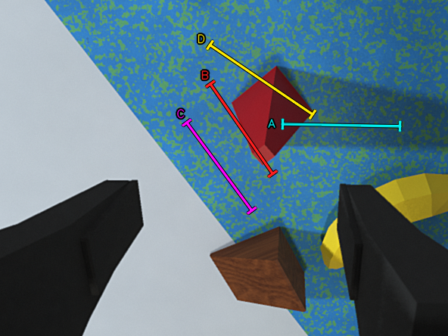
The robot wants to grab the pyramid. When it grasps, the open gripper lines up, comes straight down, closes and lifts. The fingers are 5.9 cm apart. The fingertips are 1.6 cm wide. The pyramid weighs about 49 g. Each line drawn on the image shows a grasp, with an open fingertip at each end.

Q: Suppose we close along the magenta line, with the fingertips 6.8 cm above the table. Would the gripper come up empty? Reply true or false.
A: true
